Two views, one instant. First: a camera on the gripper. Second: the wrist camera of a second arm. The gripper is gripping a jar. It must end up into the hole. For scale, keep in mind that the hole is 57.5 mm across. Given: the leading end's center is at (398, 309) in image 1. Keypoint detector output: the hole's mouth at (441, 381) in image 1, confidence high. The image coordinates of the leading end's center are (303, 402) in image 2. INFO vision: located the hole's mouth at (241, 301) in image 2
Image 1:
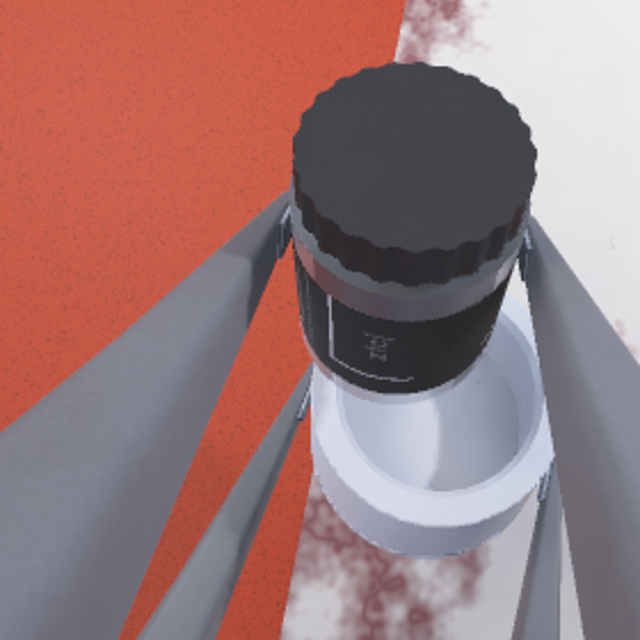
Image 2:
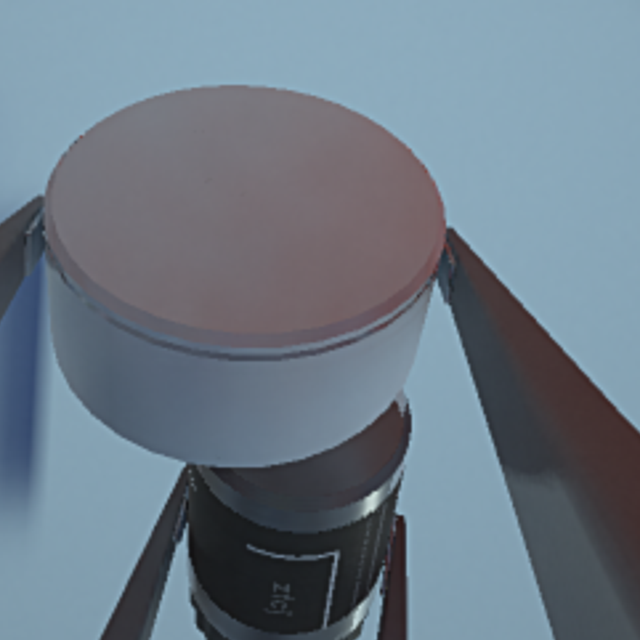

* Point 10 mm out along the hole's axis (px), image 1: (446, 365)
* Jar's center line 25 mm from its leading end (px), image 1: (404, 260)
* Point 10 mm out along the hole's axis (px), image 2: (237, 335)
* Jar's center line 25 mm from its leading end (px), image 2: (294, 474)
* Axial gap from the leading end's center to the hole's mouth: 30.9 mm
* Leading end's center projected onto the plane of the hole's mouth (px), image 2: (318, 306)
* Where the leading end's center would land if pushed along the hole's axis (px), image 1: (389, 363)
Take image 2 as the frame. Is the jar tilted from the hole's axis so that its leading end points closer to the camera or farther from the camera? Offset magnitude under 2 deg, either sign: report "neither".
Farther
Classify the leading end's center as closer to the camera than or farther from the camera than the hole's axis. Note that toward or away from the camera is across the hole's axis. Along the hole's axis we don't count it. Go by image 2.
Farther
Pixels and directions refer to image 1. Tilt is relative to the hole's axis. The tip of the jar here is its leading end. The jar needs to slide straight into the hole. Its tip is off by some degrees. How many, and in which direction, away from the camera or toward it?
3.0 degrees, away from the camera.
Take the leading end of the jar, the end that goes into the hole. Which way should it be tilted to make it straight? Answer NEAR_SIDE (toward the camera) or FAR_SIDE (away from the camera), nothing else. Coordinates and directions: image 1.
NEAR_SIDE
